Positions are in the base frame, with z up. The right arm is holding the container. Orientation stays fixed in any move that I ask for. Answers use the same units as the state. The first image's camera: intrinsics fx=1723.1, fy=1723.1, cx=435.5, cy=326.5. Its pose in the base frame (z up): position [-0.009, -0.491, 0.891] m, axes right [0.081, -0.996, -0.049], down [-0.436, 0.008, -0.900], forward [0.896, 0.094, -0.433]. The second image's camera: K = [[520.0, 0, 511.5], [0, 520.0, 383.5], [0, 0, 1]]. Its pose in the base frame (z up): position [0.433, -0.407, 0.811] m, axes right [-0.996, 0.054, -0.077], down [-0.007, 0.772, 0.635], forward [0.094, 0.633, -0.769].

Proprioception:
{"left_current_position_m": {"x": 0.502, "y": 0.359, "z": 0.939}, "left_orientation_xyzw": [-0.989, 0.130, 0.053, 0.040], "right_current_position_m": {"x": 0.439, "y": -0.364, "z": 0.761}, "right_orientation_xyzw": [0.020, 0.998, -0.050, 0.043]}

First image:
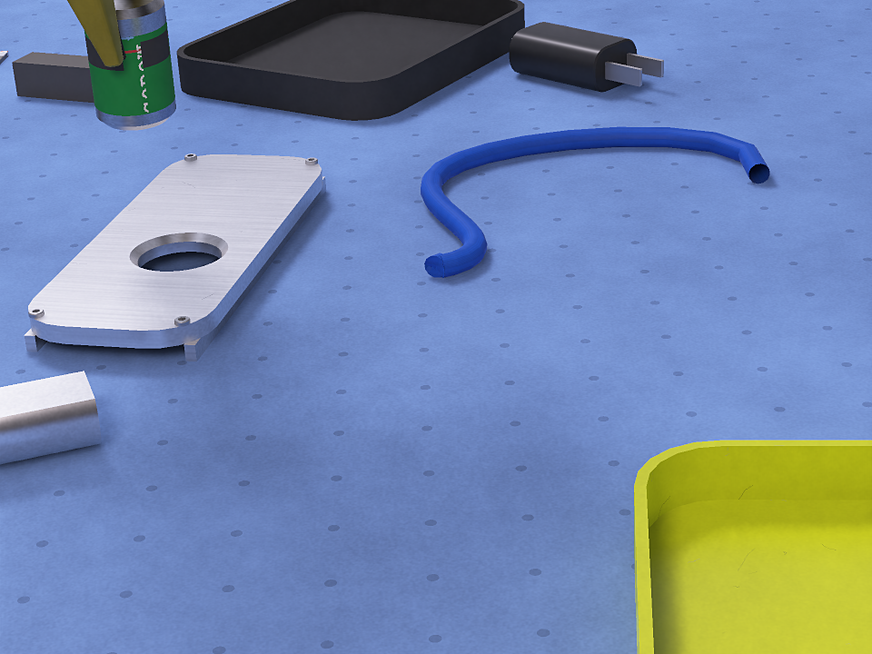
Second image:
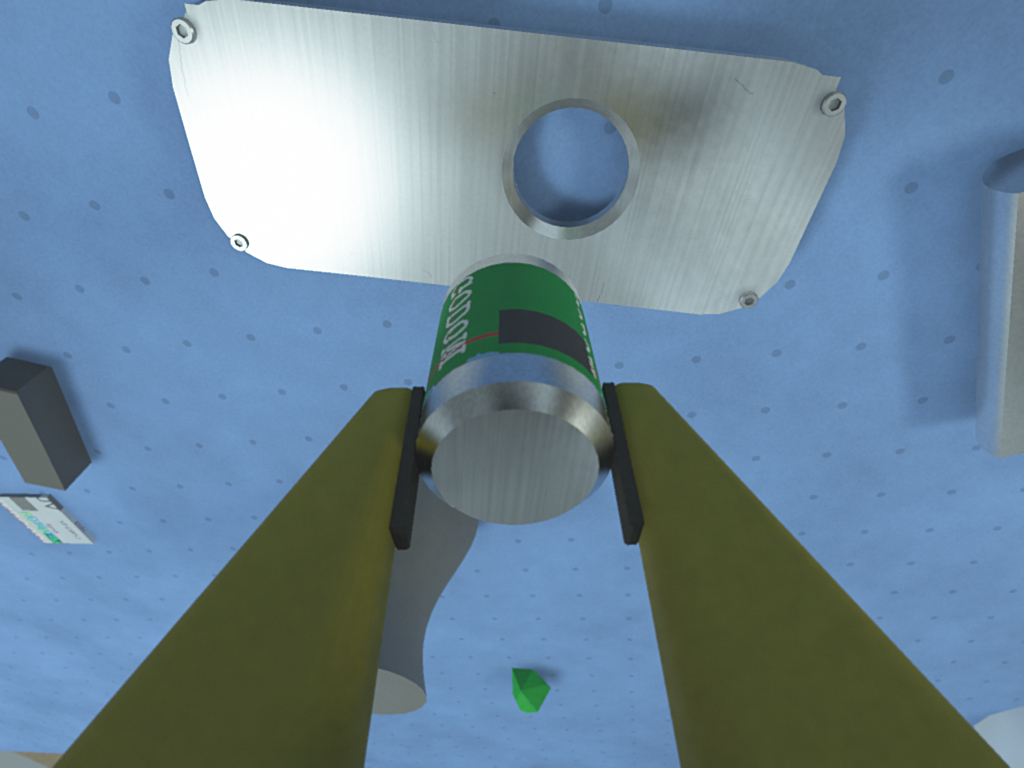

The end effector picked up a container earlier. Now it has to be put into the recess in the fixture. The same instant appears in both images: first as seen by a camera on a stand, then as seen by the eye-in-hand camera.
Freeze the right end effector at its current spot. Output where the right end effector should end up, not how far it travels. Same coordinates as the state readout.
{"x": 0.439, "y": -0.364, "z": 0.761}
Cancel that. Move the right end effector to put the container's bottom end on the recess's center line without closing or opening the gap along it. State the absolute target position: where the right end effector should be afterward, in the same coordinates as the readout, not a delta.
{"x": 0.429, "y": -0.374, "z": 0.761}
